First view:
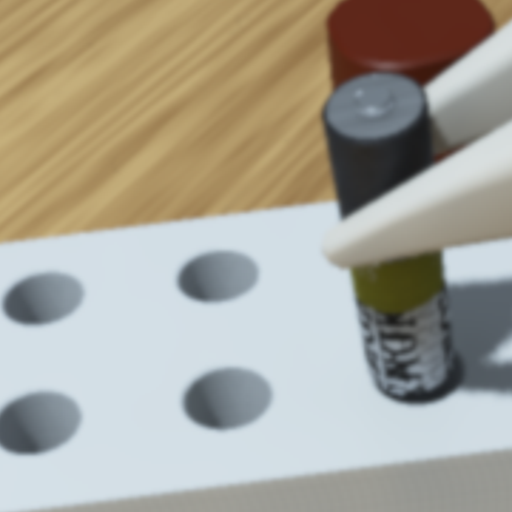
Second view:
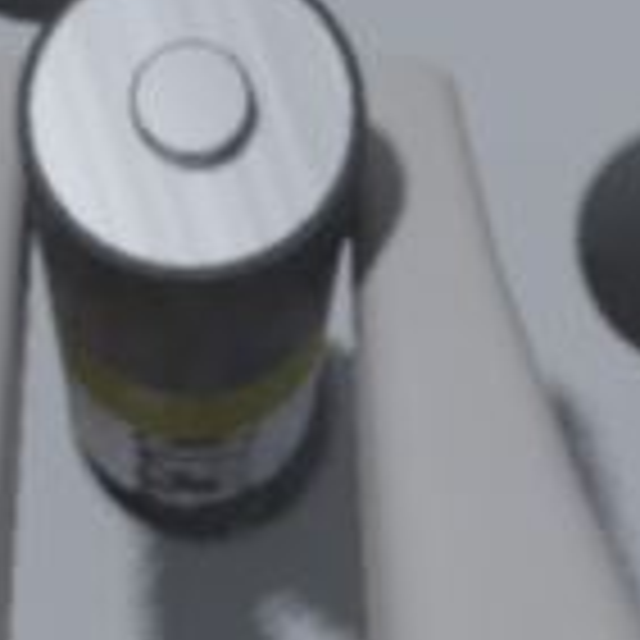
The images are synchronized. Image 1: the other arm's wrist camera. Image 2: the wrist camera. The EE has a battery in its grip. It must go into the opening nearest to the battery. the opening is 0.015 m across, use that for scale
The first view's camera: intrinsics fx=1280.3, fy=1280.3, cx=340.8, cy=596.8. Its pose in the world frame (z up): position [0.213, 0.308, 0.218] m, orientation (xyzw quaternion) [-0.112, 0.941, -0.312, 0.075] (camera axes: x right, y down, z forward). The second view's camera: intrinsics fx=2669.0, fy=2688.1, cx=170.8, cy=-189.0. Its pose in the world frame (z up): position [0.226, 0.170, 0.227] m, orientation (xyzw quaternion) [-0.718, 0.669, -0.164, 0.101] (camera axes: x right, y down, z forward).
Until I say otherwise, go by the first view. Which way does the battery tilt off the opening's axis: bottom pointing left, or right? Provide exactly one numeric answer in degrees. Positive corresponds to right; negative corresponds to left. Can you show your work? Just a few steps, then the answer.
Bottom at [410, 362]
50 mm back along its center line: [374, 105]
If it were straight, that would be at [399, 81]
The difference has a component of 25.5 px left
At about 7.55 px/mm, that's 25.5 / 7.55 = 3.4 mm
Its rear end leans asin(3.4 / 50) = 4° that way, so its bottom points right
Answer: 4
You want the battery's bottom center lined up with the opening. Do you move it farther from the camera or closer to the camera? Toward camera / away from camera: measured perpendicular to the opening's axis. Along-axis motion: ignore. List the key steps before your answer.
Bottom at [410, 362], opening at [418, 371]
Gap along the axis ≈ 3.0 mm
Pushed straight in, it lands at [410, 375]
Its miss has a component of 3.7 px closer to the camera
Scale that way ≈ 4.15 px/mm
Offset = 3.7 / 4.15 = 0.9 mm
Answer: farther
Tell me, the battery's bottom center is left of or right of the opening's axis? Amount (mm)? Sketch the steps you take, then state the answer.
Bottom at [410, 362], opening at [418, 371]
Gap along the axis ≈ 3.0 mm
Pushed straight in, it lands at [410, 375]
Its miss has a component of 7.9 px left
Scale that way ≈ 6.01 px/mm
Offset = 7.9 / 6.01 = 1.3 mm
Answer: 1.3 mm left
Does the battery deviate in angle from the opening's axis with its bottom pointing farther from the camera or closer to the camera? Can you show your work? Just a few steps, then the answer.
Bottom at [410, 362]
50 mm back along its center line: [374, 105]
If it were straight, that would be at [399, 81]
The difference has a component of 20.0 px closer to the camera
At about 4.21 px/mm, that's 20.0 / 4.21 = 4.8 mm
Its rear end leans asin(4.8 / 50) = 6° that way, so its bottom points farther from the camera
Answer: farther
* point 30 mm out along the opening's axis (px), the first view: [413, 220]
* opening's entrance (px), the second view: [204, 406]
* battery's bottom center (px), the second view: [190, 378]
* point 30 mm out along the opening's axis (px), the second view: [274, 306]
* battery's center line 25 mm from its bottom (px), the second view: [190, 266]
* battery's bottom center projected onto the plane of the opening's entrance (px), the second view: [184, 387]
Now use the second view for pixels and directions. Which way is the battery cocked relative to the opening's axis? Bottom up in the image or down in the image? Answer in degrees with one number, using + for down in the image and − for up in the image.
3
